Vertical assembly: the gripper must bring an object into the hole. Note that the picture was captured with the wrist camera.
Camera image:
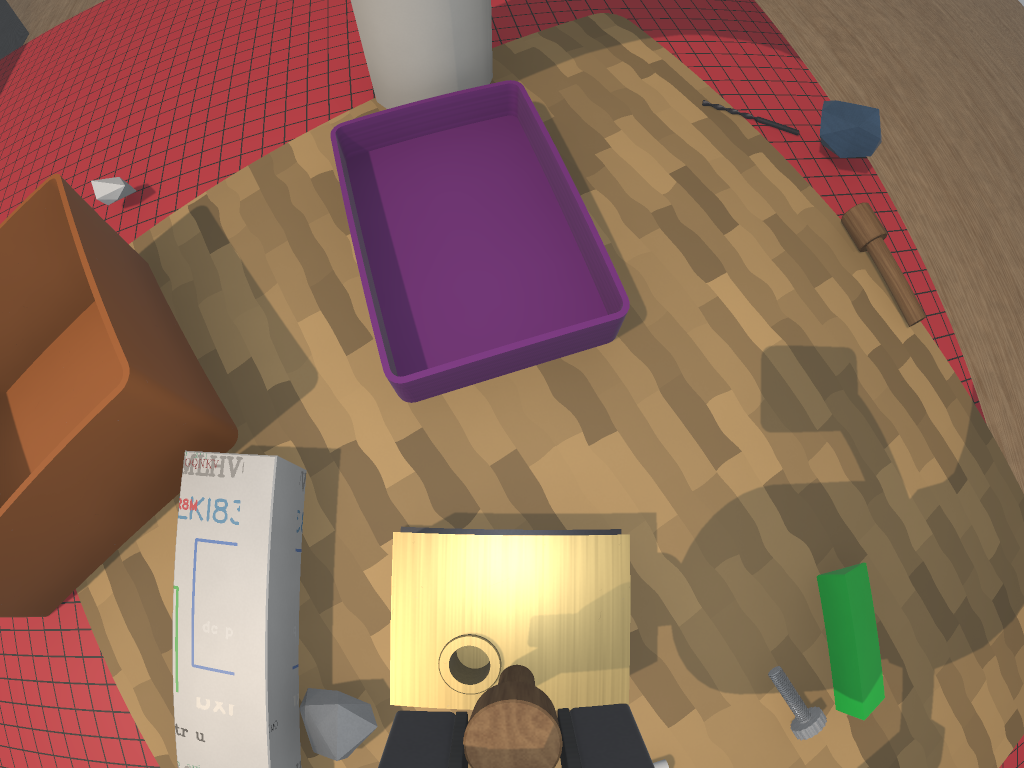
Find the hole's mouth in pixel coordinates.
(469, 665)
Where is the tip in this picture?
(516, 681)
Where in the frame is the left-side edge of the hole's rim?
(448, 664)
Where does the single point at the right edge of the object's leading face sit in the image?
(534, 681)
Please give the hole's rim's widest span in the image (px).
42 px
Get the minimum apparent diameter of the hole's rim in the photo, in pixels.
39 px
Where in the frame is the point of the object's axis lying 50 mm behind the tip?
(514, 725)
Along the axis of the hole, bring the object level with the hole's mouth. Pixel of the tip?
(516, 679)
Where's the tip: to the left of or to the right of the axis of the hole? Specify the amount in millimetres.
Right, 14 mm
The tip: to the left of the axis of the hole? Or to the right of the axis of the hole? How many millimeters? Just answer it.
Right, 14 mm
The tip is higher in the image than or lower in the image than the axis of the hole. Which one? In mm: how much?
Lower, 4 mm
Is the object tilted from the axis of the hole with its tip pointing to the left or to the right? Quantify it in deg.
Right, 2 deg
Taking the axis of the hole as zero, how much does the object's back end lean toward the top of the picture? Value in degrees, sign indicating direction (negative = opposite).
+1
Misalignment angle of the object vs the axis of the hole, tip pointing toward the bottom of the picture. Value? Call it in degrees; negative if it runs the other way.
+1
